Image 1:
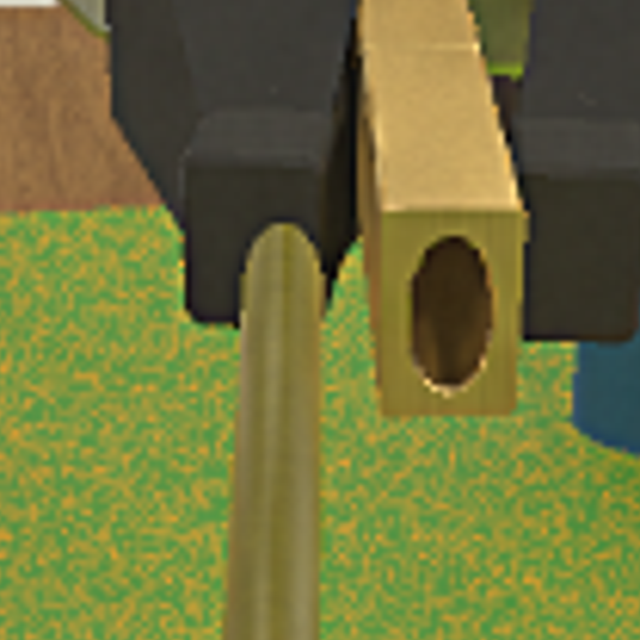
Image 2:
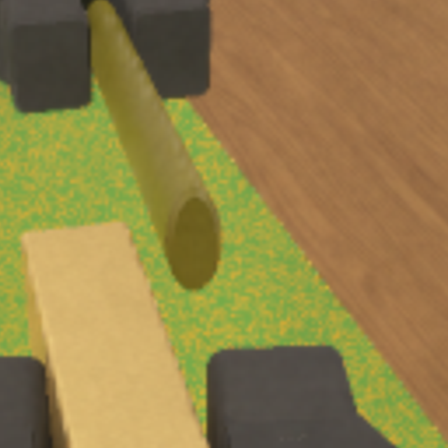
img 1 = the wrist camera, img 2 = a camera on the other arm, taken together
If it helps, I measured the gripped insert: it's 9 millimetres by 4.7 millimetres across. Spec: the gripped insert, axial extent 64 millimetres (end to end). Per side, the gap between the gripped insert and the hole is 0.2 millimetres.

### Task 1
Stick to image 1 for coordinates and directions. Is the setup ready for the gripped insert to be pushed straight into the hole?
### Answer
No. Swing the gripped insert's tail end 3° right and 6° towards the camera, pivoting on its tip. Move the gripped insert 9.5 mm right and 3.6 mm away from the camera. Then guide it straight in.

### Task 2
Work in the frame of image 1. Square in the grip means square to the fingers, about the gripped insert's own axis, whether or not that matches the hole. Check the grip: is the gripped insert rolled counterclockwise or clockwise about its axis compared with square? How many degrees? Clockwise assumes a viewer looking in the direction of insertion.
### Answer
0°
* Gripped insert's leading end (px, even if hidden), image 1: (283, 293)
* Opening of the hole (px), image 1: (450, 316)
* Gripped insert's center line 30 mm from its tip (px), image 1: (272, 604)
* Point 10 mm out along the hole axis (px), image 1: (463, 389)
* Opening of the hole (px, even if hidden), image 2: (79, 299)
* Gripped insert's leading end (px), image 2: (195, 243)
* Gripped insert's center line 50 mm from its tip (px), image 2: (116, 67)
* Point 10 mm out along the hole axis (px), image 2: (62, 238)
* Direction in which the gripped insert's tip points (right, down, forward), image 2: [0.16, 0.53, -0.83]
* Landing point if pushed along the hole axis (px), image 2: (201, 257)
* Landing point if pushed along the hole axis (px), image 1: (283, 277)
